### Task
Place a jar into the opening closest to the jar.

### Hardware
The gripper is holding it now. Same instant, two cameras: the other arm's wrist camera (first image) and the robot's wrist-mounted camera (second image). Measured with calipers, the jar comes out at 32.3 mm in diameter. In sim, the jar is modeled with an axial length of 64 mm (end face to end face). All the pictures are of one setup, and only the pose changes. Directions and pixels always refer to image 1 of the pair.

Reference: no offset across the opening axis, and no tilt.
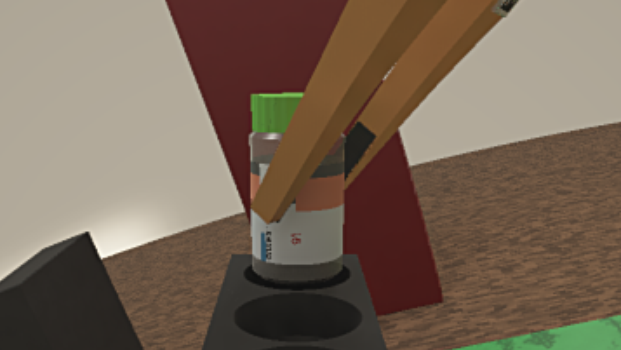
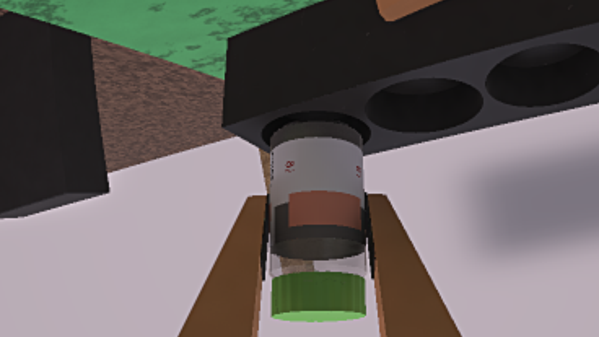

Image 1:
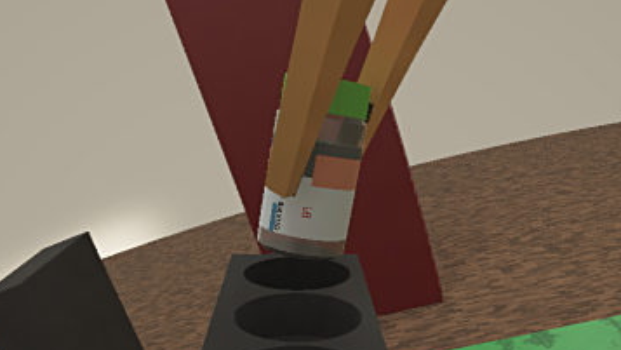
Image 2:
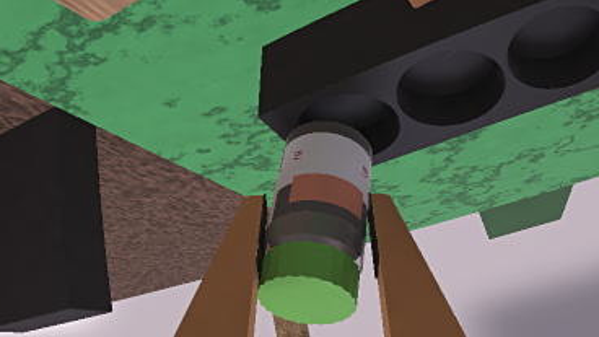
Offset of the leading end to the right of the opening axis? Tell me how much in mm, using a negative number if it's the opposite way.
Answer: 0.8
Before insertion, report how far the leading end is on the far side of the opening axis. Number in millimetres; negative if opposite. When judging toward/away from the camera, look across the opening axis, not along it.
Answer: 7.9
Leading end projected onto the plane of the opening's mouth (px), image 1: [299, 265]
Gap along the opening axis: 6.2 mm

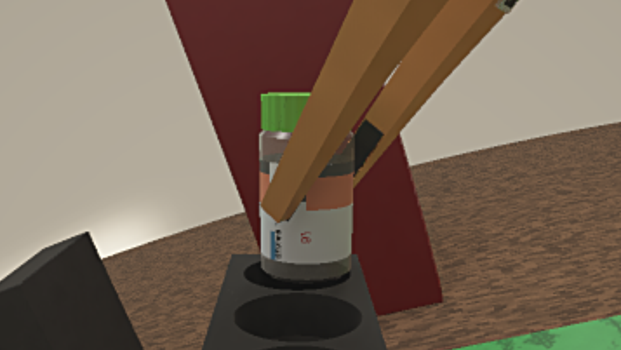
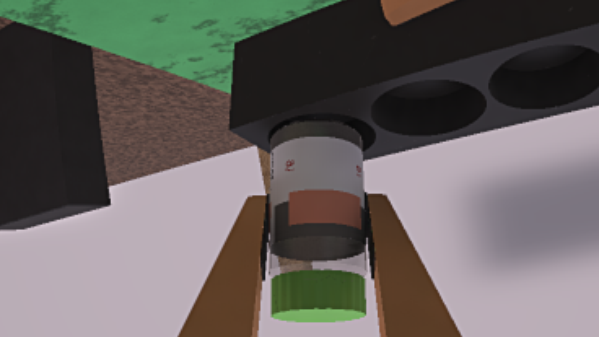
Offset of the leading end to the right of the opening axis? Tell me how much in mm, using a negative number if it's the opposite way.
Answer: 3.2
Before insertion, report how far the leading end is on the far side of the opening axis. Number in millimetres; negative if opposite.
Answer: 0.5
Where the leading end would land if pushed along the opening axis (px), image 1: [306, 271]
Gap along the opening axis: 0.4 mm
